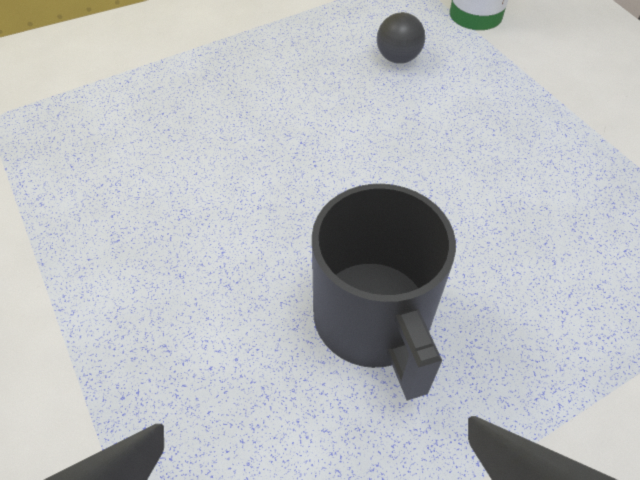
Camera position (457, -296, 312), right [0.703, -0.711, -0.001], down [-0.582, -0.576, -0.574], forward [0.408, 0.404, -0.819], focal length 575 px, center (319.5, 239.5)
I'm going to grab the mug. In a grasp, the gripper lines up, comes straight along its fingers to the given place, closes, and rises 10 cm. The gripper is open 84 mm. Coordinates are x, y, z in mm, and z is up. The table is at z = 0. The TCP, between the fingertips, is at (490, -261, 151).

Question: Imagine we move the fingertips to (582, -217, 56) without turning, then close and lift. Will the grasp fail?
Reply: No.

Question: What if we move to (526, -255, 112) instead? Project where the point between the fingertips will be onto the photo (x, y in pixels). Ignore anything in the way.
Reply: (375, 382)

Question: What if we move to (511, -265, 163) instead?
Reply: (380, 373)
